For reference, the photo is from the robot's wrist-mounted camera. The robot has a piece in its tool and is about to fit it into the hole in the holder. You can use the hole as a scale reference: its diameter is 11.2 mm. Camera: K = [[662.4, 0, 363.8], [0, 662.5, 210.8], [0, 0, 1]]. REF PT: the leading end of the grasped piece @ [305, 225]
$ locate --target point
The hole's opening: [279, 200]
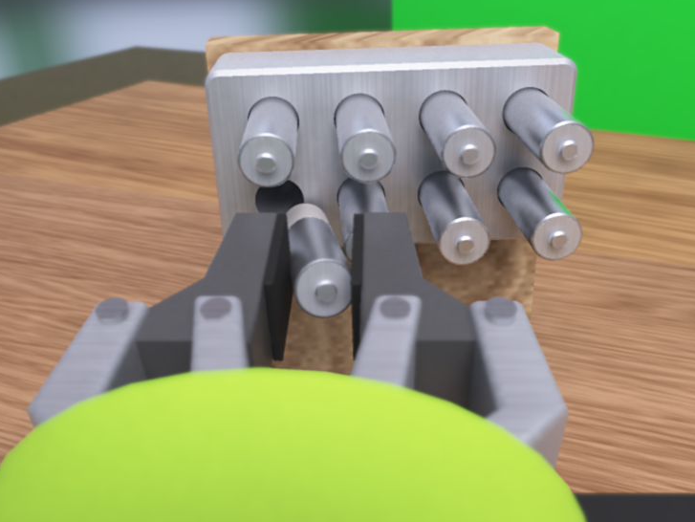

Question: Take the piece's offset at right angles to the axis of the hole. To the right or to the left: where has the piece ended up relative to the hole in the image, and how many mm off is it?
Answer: To the right, 6.2 mm

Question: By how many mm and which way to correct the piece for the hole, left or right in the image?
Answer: 6.2 mm left

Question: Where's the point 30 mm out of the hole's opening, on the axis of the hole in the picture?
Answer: [272, 263]

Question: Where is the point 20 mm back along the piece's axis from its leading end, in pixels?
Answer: [312, 249]

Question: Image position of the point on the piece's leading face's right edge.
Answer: [326, 226]

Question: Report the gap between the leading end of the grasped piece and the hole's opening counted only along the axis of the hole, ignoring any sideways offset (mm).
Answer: 2.3

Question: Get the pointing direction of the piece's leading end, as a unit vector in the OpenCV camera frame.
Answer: [-0.16, -0.22, 0.96]

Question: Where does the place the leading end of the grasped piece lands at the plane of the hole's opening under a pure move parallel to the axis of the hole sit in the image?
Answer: [305, 221]

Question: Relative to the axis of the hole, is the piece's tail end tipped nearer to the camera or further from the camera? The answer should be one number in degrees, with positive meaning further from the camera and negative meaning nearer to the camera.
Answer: -11

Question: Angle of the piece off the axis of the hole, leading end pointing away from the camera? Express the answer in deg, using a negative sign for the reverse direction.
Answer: 11

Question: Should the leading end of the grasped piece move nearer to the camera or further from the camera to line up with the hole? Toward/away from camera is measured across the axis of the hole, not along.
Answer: nearer

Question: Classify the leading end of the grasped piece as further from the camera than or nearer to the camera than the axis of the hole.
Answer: further

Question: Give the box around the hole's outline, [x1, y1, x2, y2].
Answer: [255, 178, 303, 222]

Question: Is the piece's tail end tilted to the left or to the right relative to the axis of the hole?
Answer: right

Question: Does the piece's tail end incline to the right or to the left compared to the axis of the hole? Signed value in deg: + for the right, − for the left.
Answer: 4
